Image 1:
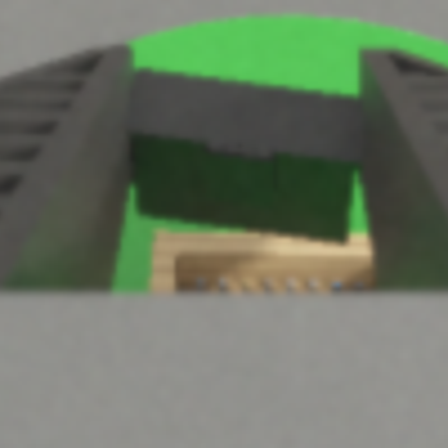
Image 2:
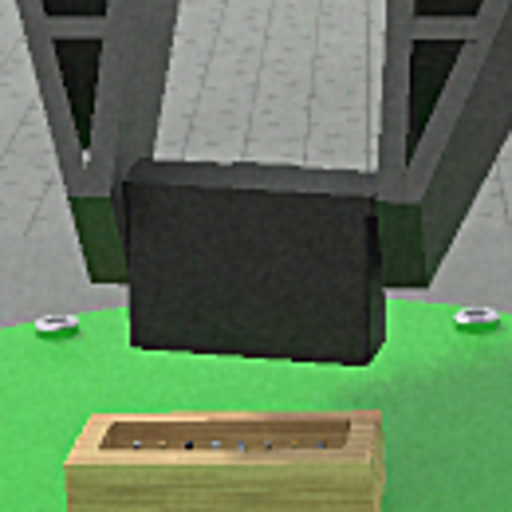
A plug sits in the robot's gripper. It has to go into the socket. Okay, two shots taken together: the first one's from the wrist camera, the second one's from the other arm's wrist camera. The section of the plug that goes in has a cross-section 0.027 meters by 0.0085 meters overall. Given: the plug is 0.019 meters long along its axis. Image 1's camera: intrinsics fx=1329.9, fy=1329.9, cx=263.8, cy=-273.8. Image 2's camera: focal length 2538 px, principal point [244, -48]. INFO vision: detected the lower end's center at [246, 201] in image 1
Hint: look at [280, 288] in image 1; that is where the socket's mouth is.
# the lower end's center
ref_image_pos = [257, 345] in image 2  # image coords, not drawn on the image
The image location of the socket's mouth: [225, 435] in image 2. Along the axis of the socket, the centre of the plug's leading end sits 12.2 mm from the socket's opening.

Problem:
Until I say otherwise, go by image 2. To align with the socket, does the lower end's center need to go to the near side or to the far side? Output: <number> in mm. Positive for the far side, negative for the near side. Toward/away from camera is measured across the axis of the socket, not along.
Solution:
5.9
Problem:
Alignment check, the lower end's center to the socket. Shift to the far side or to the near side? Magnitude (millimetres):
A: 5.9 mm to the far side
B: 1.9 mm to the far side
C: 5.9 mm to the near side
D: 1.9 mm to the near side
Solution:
A
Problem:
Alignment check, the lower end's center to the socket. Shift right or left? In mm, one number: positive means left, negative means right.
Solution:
4.2
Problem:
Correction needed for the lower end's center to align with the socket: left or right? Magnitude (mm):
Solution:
left, 4.2 mm
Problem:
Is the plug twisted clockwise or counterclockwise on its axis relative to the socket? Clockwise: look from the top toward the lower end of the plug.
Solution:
clockwise
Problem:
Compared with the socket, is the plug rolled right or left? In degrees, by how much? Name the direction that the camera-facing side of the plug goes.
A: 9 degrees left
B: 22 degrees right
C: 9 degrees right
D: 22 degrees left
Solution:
A
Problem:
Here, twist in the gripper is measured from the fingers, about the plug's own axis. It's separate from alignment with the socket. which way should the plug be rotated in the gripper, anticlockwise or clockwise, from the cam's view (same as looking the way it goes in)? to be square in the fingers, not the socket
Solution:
anticlockwise
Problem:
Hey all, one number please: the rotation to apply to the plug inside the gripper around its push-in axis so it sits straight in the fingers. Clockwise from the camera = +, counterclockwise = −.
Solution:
-9°
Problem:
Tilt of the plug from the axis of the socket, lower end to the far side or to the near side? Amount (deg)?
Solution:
far side, 1 degree
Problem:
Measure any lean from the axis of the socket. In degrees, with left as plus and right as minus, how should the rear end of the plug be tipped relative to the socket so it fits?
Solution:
+2°
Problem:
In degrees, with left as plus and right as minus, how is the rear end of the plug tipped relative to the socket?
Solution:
-2°
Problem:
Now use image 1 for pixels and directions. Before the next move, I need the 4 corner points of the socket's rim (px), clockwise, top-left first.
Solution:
[175, 252], [384, 256], [389, 325], [172, 321]
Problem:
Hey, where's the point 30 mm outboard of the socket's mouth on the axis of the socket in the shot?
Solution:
[296, 162]
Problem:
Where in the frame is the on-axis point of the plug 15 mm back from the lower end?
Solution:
[246, 133]
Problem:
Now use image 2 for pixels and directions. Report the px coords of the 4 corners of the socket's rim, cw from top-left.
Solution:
[111, 421], [352, 418], [344, 449], [95, 451]
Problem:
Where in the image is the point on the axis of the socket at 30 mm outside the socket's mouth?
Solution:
[208, 176]
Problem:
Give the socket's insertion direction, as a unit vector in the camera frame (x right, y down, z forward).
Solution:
[0.06, 0.98, 0.17]
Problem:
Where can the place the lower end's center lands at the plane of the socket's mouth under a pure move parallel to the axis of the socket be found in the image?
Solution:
[264, 451]
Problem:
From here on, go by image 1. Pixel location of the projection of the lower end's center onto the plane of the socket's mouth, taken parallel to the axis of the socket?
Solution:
[242, 250]
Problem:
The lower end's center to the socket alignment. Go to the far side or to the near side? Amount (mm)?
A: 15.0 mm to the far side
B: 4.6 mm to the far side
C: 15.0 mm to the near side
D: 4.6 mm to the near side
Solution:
D
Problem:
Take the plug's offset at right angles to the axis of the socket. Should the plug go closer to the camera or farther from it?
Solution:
Closer
